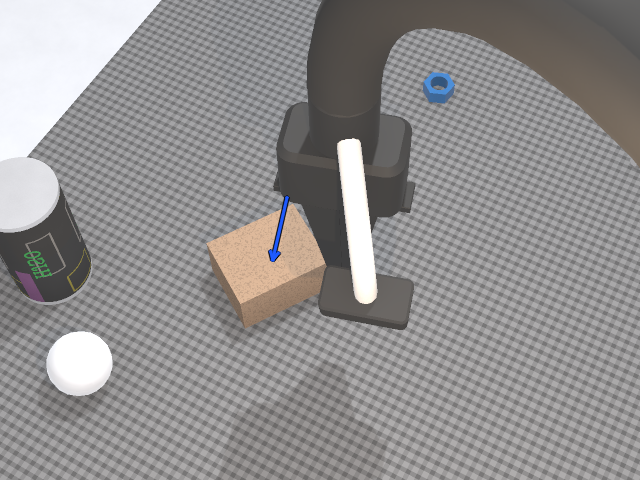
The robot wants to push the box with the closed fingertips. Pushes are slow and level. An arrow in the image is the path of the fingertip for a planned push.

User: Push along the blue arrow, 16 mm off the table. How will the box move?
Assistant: It slides, and turns clockwise by about 15° (seen from above).
